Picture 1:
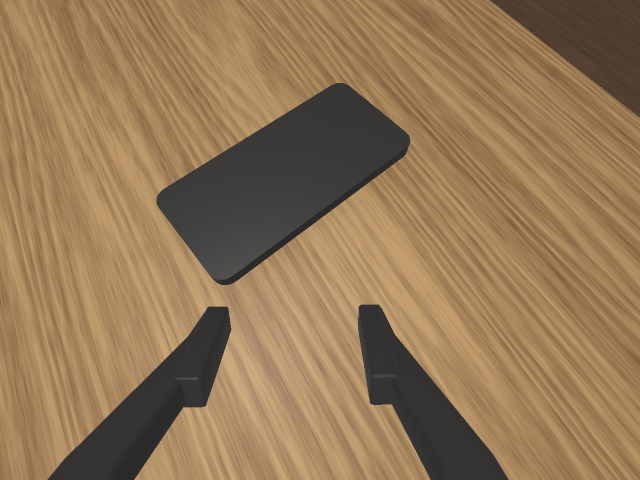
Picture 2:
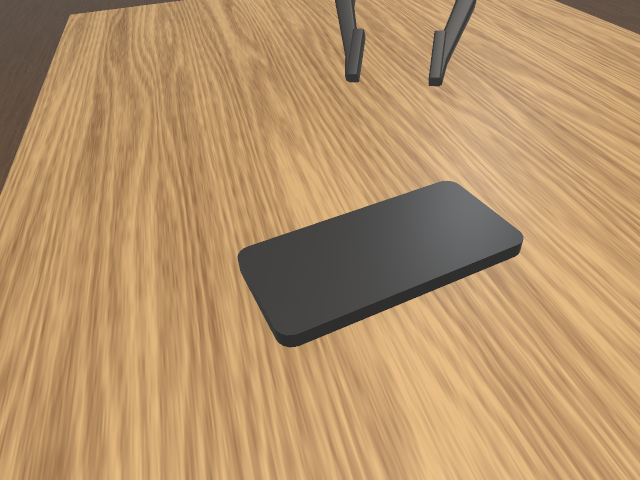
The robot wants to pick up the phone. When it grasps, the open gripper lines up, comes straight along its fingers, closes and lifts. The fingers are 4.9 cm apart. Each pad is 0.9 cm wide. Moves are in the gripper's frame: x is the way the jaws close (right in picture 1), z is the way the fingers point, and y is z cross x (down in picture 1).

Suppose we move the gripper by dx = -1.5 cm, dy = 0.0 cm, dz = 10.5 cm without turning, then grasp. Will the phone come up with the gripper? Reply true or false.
false

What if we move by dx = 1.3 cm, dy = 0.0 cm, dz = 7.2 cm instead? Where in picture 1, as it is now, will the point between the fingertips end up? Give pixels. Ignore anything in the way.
[325, 239]

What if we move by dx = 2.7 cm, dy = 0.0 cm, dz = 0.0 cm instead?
[364, 316]
